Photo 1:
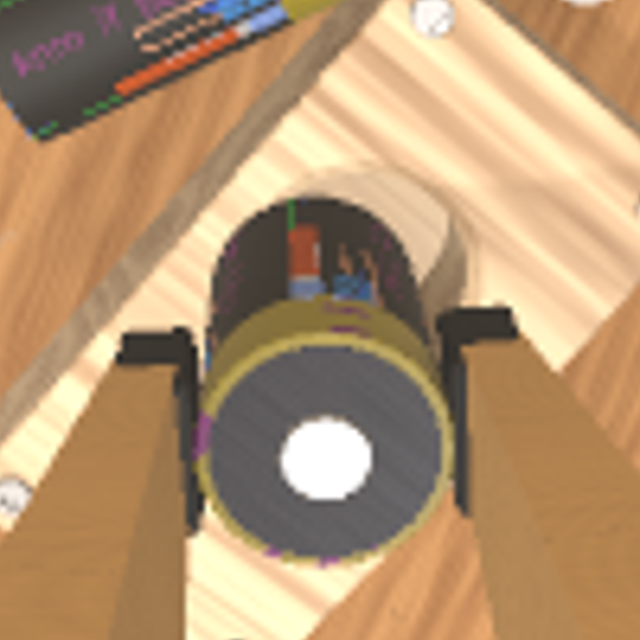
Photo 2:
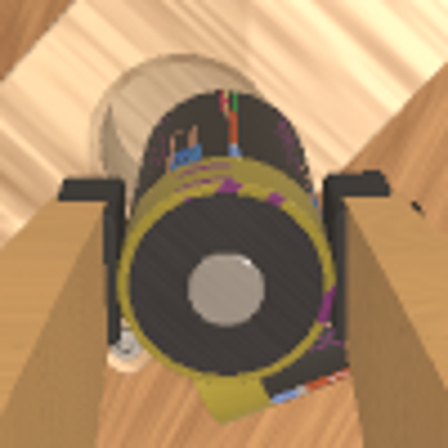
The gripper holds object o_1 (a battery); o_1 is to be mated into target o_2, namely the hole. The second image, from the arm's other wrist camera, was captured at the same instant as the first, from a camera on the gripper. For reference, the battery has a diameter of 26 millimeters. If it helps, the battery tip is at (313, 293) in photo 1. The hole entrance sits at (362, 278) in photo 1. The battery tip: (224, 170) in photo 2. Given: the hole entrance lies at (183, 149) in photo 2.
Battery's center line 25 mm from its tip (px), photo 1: (318, 364)
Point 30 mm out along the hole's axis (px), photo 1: (376, 360)
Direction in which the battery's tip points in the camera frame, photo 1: [-0.04, -0.21, 0.98]
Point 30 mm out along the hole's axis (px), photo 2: (177, 205)
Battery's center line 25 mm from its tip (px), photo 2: (224, 220)
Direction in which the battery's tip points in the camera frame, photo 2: [-0.01, -0.19, 0.98]
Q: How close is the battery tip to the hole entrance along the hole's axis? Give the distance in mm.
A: Can't tell exactly at this size: roughly 0 to 18 mm. A closer look would settle it.
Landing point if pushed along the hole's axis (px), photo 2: (223, 156)
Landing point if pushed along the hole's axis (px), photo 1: (311, 273)
